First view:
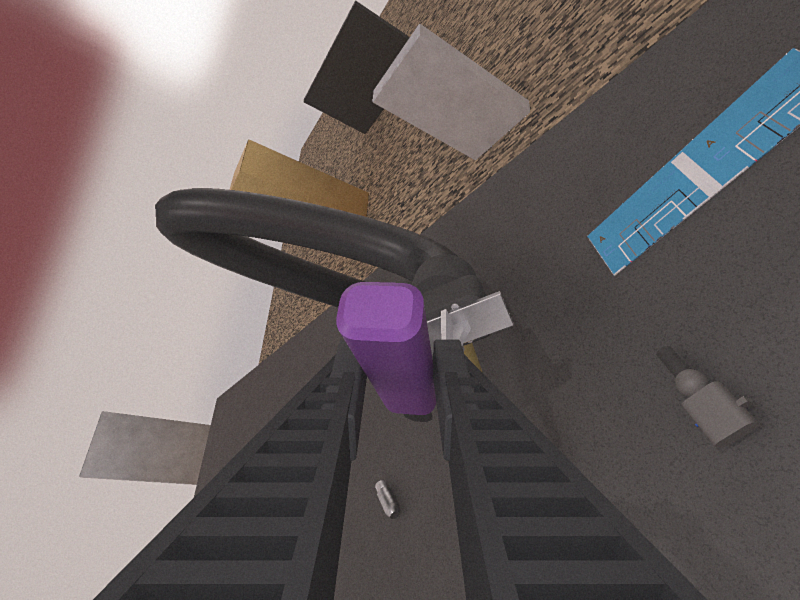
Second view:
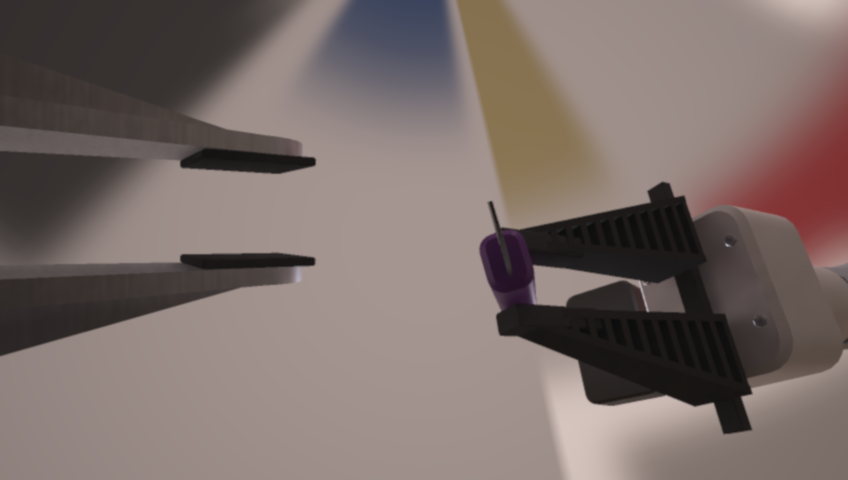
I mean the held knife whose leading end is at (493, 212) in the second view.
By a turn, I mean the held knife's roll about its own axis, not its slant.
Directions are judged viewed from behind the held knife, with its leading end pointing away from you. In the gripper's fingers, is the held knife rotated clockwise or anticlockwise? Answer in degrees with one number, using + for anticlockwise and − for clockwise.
-6.0

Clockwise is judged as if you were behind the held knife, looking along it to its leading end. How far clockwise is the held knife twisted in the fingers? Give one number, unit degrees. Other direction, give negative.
6.0

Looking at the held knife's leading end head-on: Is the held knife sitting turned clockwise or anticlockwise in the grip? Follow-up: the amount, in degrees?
6.0° anticlockwise

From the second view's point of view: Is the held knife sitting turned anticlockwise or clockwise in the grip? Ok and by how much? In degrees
6.0° anticlockwise
